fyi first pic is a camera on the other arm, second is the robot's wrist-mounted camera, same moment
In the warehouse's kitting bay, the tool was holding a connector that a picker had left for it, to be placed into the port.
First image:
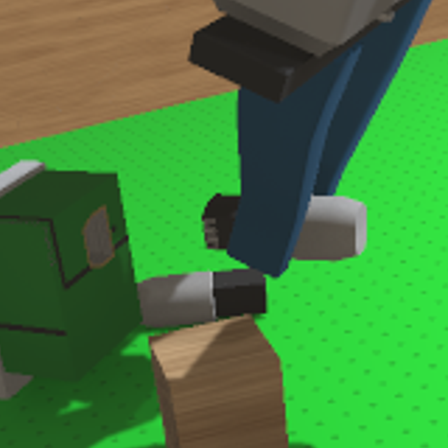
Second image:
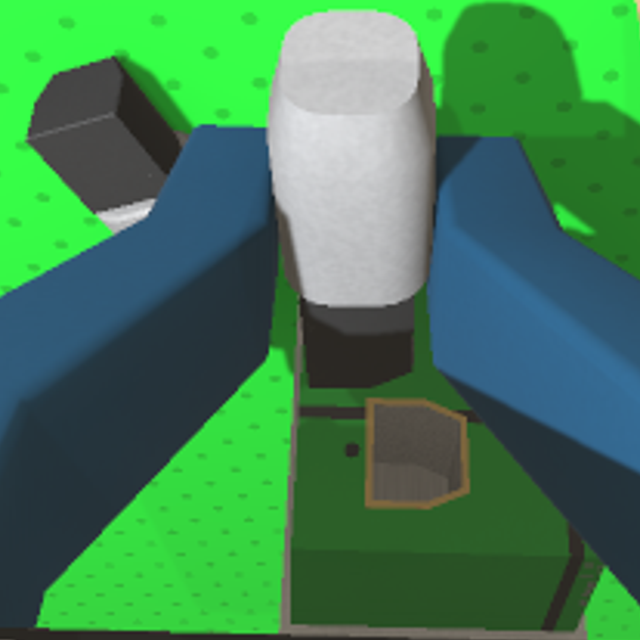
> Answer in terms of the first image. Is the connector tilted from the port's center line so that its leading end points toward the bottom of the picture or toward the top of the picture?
down
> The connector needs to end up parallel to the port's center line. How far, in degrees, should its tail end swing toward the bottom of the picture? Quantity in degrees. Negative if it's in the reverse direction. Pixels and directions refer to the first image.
2
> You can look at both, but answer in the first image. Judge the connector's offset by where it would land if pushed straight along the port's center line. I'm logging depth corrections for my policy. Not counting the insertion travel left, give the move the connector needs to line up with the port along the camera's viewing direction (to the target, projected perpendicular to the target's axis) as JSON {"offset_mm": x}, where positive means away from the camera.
{"offset_mm": -6.6}
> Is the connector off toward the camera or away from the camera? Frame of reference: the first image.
away from the camera
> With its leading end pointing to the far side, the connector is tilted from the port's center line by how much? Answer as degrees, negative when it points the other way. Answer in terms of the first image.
-3
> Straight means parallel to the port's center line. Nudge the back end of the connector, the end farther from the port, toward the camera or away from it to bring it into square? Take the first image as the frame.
Toward the camera
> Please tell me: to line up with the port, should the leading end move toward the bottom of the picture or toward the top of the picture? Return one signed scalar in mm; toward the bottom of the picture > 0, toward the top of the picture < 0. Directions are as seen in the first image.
6.0
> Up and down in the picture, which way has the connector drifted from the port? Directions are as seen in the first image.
Up
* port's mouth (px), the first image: (98, 239)
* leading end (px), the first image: (210, 225)
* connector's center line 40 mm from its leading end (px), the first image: (351, 229)
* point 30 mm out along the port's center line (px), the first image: (191, 246)
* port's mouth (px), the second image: (417, 452)
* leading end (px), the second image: (362, 335)
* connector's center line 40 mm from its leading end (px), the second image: (350, 82)
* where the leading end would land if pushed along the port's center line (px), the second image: (352, 471)
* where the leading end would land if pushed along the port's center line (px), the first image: (111, 218)
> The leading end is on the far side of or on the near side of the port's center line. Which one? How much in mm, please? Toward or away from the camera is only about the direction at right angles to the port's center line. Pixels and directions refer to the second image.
near side, 3.7 mm
